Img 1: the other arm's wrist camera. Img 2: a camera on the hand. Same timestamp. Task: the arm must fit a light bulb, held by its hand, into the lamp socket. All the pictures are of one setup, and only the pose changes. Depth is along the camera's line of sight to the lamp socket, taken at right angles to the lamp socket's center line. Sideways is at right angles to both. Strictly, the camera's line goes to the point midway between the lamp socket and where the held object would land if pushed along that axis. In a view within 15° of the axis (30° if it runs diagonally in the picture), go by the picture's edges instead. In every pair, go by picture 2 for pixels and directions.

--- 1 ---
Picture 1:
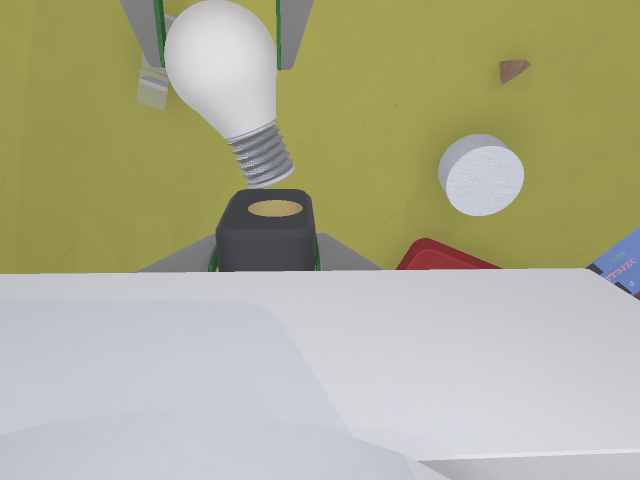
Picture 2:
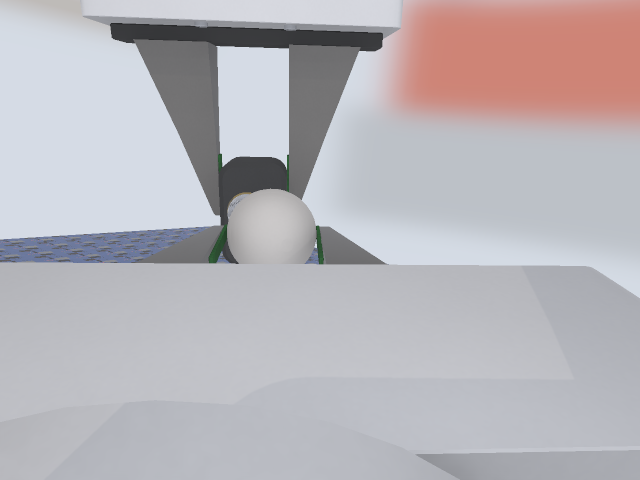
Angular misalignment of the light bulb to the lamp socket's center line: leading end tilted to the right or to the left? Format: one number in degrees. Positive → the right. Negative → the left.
-18

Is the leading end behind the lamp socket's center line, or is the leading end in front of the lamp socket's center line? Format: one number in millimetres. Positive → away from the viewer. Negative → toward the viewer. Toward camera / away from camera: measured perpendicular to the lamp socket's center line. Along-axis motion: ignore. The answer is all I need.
-3

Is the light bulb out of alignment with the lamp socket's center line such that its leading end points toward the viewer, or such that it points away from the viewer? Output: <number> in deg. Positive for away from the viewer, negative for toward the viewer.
11
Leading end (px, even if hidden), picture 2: (246, 212)

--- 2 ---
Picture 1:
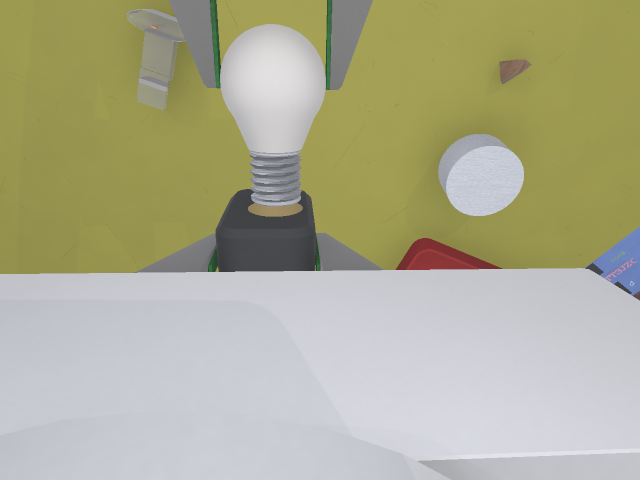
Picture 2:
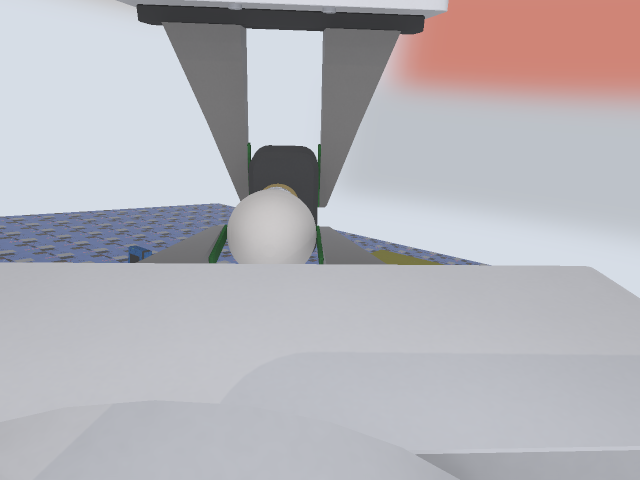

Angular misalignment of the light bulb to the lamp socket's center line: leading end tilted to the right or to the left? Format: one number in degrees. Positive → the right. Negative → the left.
0

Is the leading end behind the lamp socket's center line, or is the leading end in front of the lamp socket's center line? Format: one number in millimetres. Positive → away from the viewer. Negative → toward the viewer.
-1

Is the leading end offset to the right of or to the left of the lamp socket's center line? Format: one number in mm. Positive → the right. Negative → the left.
-1

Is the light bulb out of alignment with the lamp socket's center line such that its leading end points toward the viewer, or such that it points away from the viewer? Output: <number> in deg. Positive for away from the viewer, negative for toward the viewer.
0
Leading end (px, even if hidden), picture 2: (277, 204)

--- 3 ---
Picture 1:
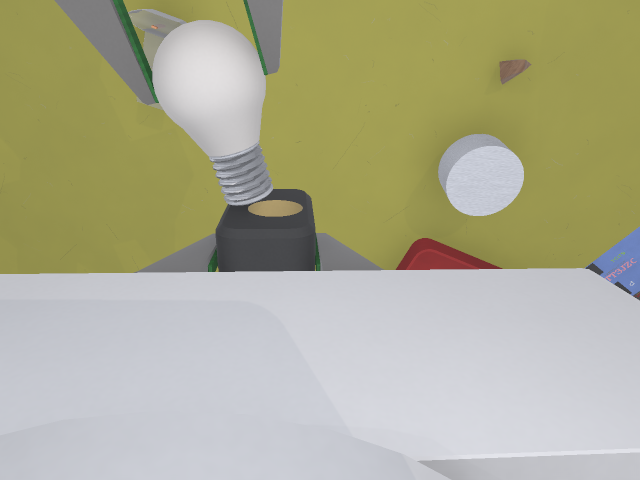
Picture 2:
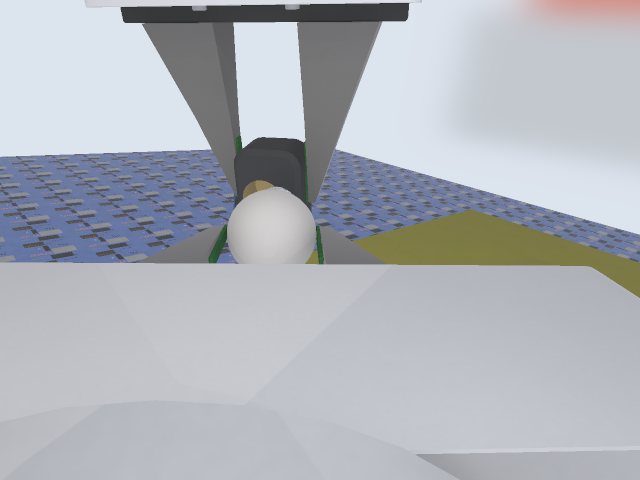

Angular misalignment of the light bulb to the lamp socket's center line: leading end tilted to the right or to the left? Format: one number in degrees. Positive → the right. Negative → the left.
-14

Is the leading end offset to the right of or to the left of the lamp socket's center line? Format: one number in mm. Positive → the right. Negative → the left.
8

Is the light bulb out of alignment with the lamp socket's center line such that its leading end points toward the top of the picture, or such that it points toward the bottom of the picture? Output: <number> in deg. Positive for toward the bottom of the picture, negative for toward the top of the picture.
8
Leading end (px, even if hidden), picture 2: (277, 204)

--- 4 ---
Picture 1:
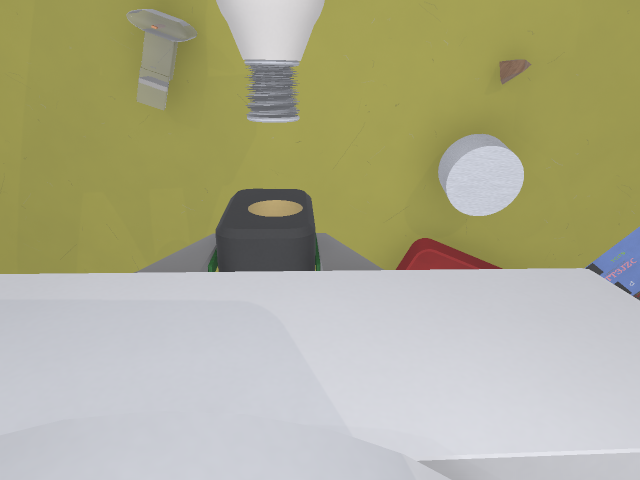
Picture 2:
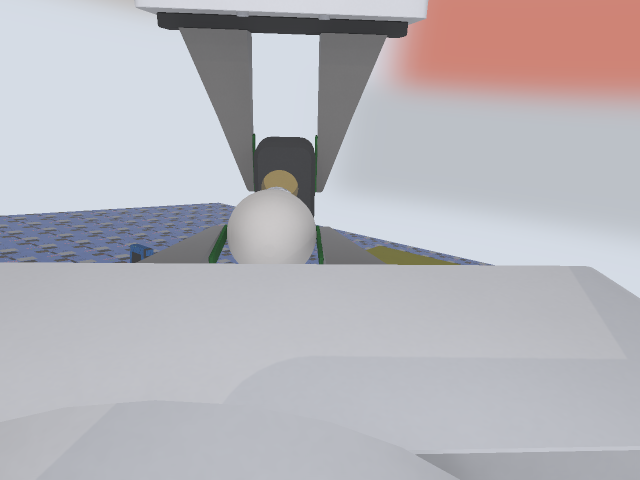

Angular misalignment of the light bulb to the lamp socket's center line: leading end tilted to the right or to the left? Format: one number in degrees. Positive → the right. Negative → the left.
0

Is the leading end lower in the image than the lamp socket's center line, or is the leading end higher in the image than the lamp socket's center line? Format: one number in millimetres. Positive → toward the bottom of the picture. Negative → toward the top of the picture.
0

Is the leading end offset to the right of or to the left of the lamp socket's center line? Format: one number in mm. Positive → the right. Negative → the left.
0

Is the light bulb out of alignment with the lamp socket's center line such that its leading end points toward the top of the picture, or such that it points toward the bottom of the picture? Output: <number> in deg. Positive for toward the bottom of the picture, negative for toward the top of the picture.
0
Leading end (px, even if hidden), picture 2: (277, 204)
